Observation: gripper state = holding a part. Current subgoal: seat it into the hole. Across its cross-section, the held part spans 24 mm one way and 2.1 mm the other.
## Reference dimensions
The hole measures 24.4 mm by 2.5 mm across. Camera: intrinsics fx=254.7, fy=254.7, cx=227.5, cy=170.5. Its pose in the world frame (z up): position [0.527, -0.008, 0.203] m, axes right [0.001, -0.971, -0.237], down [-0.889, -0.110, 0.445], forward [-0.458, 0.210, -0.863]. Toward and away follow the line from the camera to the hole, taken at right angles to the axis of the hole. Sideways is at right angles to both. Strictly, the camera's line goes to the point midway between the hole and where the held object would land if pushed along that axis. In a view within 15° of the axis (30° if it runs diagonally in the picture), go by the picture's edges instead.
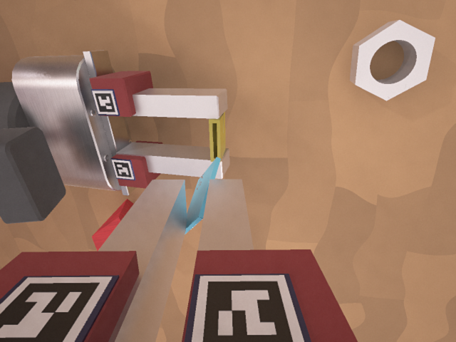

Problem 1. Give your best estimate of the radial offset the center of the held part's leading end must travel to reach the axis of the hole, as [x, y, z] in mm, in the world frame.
[-0.9, 3.9, 0.4]
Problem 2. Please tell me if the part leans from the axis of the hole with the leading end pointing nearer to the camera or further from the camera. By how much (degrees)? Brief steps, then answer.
If it were straight, the part would be seen about 31° from end-on
It's seen about 54° from end-on
Its tail end leans 54 - 31 = 23° further from the camera, so its leading end points nearer to the camera
Answer: 23 degrees nearer
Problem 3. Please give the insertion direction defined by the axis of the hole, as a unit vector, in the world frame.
[0.03, 0.11, -0.99]
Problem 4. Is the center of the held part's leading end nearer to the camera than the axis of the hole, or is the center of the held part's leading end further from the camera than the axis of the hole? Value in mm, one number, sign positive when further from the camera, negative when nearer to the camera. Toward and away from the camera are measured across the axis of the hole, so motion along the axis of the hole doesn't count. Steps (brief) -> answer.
Leading end at (208, 169), hole at (215, 141)
Gap along the axis ≈ 39.2 mm
Pushed straight in, it lands at (221, 140)
Its miss has a component of 3.5 px nearer to the camera
Scale that way ≈ 1.43 px/mm
Offset = 3.5 / 1.43 = 2.4 mm
Answer: -2.4
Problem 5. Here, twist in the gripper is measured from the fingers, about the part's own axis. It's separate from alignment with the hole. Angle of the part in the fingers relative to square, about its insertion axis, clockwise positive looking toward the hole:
+27°
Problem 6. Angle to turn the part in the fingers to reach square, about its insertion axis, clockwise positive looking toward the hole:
-27°
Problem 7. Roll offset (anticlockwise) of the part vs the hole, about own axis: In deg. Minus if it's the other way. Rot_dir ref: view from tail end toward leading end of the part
-32
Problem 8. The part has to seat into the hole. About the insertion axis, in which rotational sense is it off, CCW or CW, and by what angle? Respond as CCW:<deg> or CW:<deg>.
CW:32
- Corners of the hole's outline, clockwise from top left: (212, 123), (216, 123), (217, 159), (213, 158)
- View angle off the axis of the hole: 24 degrees
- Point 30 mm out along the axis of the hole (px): (205, 162)
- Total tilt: 23 degrees
